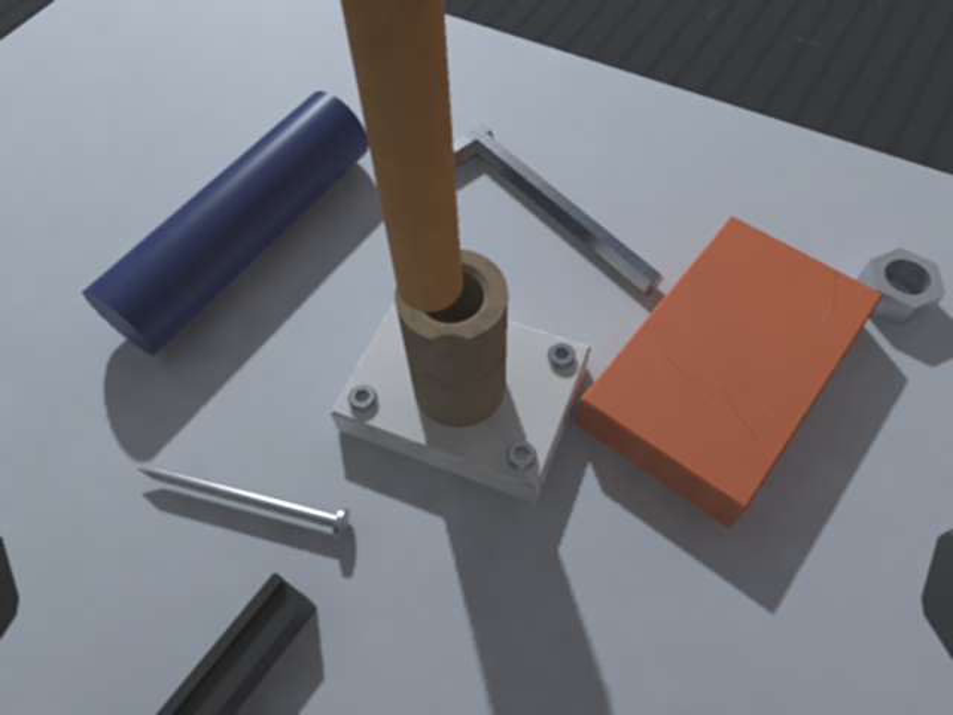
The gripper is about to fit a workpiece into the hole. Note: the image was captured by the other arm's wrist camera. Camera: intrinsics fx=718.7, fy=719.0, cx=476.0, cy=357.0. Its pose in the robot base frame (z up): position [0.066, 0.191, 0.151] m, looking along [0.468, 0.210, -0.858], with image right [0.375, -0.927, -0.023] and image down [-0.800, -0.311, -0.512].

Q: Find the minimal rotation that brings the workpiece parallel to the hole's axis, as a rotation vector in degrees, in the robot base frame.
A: [0, 0, 0]
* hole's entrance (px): (451, 292)
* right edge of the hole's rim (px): (483, 289)

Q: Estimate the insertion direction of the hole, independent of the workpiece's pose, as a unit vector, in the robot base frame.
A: [0.00, 0.00, -1.00]

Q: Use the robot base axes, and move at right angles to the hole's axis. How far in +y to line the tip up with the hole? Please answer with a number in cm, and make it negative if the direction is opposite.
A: -0.16
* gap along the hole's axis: 0.74 cm
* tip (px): (429, 284)

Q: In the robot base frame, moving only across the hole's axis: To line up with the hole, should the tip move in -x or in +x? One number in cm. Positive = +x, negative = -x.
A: +0.45

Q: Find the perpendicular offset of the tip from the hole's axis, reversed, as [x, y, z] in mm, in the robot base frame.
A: [4.5, -1.6, 0.0]
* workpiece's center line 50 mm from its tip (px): (394, 14)

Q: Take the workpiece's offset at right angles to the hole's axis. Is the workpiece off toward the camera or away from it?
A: toward

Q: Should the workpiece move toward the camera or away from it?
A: away
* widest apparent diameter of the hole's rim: 66 px
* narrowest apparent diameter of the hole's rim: 53 px
